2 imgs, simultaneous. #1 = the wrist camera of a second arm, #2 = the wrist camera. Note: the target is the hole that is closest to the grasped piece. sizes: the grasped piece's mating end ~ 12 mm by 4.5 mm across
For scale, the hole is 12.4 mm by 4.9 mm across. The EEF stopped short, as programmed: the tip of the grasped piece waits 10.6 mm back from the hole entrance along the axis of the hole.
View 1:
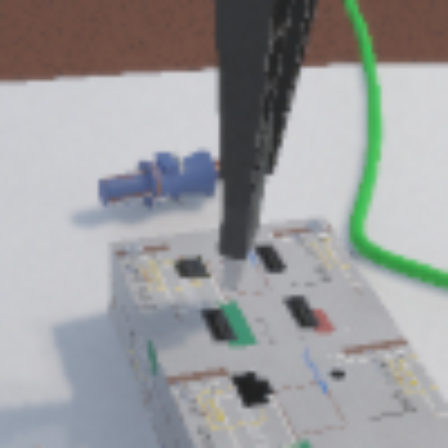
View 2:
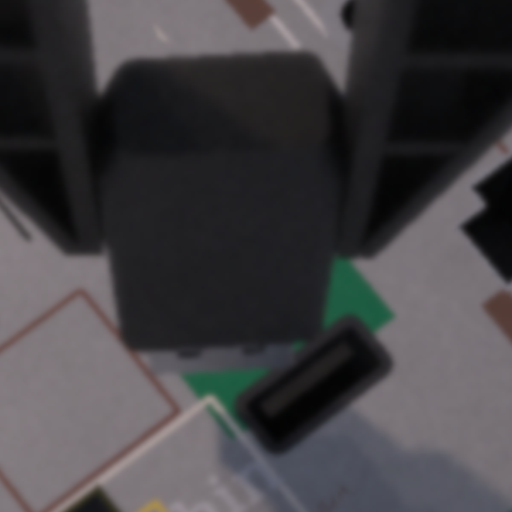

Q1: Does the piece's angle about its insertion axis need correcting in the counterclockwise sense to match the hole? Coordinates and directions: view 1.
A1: Yes.
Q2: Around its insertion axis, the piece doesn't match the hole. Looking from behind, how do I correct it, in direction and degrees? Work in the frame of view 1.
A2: Counter-clockwise by 34°
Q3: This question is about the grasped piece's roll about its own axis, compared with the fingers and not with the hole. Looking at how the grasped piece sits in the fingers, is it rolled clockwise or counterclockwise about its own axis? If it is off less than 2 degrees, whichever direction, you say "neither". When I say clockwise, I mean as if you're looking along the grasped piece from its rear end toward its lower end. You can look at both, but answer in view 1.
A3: counterclockwise
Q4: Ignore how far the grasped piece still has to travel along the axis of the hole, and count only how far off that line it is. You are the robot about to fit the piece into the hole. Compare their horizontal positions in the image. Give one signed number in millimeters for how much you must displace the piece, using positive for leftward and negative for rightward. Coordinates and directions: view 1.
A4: +2 mm
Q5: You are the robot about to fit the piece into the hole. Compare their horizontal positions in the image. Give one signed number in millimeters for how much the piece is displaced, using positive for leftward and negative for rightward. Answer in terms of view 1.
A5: -2 mm
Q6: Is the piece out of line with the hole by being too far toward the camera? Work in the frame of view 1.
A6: No
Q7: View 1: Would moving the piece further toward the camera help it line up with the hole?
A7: Yes
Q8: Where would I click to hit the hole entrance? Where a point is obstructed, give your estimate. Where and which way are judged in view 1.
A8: (218, 325)
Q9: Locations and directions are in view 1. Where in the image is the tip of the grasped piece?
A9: (233, 277)
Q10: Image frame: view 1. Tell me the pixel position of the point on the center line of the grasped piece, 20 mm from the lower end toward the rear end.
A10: (241, 218)
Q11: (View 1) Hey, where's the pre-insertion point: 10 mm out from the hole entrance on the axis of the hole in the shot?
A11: (221, 297)
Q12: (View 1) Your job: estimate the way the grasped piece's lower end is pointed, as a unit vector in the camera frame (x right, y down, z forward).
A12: [-0.10, 0.73, 0.68]
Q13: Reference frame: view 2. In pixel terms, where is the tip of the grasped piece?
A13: (219, 346)
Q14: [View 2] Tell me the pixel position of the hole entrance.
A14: (313, 384)
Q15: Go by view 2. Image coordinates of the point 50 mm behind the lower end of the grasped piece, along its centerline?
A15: (221, 112)
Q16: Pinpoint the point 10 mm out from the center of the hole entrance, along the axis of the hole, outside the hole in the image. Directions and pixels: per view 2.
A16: (319, 352)
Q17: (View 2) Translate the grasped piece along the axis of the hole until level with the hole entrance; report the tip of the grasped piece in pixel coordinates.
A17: (219, 381)
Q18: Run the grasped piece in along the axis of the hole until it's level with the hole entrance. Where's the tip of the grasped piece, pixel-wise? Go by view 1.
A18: (229, 307)
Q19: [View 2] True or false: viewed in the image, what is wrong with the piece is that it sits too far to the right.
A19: False
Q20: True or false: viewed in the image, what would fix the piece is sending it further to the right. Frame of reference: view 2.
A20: True
